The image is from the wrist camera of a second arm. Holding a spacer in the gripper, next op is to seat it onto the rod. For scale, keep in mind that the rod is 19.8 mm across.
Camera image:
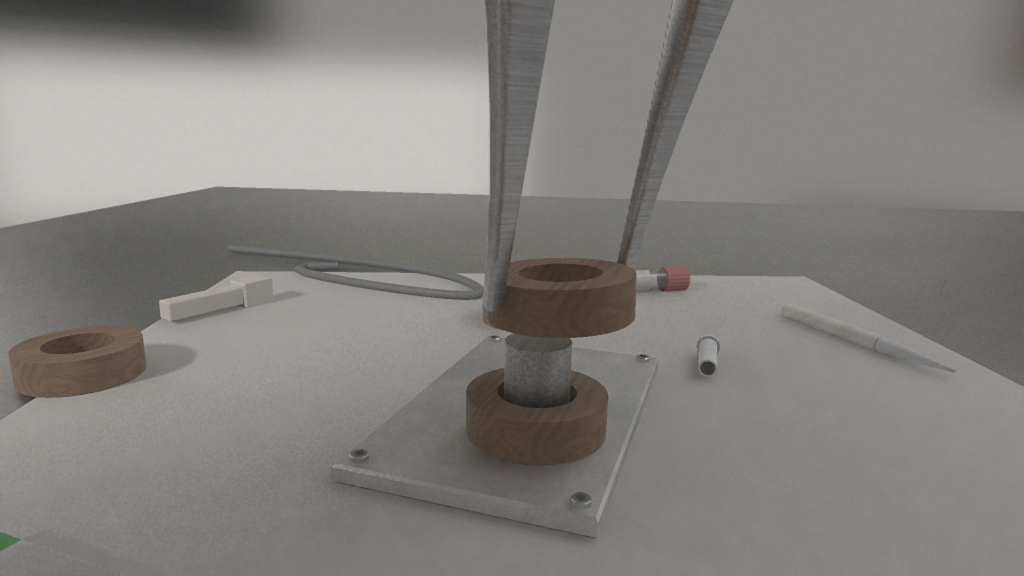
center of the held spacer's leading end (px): (560, 315)
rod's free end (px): (538, 340)
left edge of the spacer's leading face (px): (487, 316)
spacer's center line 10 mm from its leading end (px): (560, 282)
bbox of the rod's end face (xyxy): [505, 330, 572, 352]
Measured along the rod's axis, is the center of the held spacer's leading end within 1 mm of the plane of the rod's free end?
no
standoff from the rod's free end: 8 mm
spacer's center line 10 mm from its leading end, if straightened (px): (562, 282)
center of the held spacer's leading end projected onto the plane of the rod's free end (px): (559, 342)
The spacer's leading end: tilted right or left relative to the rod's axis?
right
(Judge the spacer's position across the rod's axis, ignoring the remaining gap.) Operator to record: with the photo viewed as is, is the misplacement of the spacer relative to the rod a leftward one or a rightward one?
Rightward
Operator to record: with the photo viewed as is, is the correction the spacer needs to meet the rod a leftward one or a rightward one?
Leftward
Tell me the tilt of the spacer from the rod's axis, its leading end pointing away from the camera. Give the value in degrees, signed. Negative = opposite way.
-1
